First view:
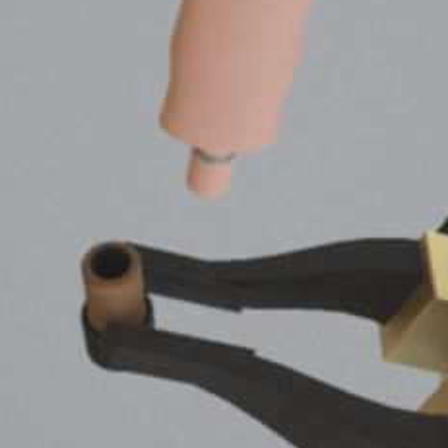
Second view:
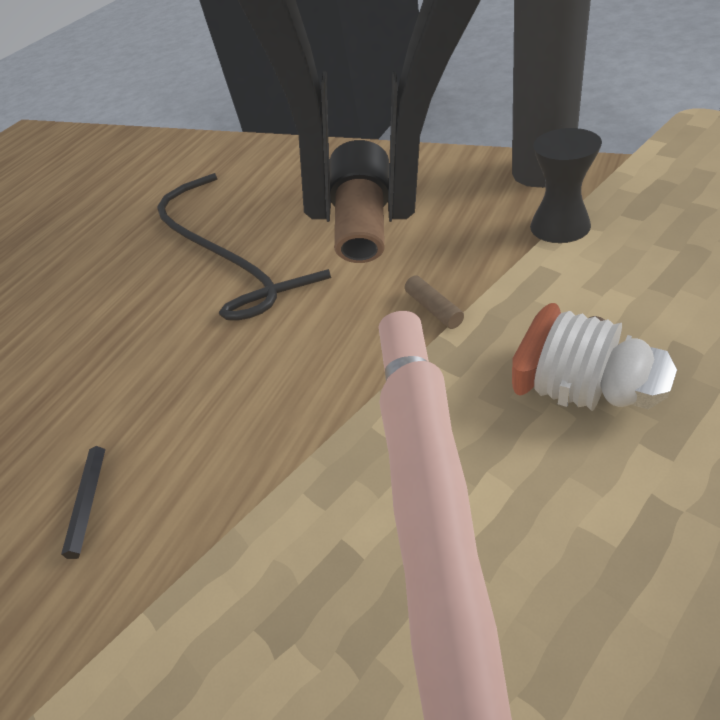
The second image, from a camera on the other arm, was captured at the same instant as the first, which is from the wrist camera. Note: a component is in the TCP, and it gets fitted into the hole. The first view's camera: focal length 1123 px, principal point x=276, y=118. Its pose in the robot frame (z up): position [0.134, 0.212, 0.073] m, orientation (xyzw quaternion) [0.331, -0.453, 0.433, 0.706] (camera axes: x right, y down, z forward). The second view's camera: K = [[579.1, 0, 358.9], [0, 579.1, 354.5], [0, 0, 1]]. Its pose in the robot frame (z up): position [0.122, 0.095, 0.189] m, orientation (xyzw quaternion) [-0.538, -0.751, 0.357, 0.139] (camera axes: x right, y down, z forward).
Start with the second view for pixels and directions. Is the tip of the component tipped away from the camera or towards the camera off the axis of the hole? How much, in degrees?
9° away
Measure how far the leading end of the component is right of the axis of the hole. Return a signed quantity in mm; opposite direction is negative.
6.9
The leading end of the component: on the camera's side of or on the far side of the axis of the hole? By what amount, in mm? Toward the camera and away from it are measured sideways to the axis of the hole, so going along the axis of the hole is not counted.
17.1 mm to the camera's side
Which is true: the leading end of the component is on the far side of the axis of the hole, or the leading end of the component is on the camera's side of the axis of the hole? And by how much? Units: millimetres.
17.1 mm to the camera's side
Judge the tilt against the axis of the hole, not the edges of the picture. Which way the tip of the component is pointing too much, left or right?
It points too much to the left.
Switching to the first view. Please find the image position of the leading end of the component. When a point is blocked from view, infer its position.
x=207, y=181
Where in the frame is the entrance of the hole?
x=110, y=262
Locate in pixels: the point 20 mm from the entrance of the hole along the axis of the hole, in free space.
x=100, y=185
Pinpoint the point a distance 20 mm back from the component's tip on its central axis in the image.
x=225, y=95
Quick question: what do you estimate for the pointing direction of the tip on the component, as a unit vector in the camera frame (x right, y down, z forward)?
[-0.17, 0.64, 0.75]
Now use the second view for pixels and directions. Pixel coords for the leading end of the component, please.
x=399, y=323
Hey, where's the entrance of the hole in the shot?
x=359, y=249
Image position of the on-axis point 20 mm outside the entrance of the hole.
x=359, y=335
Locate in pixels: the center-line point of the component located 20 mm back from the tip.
x=418, y=438
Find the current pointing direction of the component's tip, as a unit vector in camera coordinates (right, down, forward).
[-0.09, -0.81, 0.58]
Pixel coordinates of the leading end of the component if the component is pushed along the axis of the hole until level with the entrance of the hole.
x=394, y=189
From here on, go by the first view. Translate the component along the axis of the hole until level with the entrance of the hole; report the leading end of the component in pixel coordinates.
x=210, y=290
